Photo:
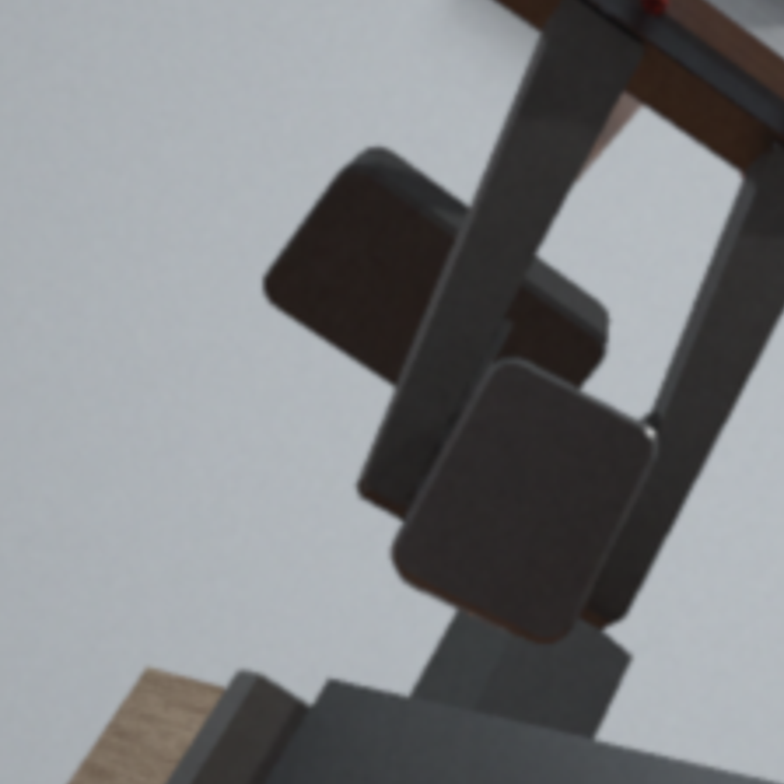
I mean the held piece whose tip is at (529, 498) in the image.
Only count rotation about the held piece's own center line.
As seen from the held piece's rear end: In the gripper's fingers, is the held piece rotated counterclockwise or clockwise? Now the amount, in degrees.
2 degrees clockwise
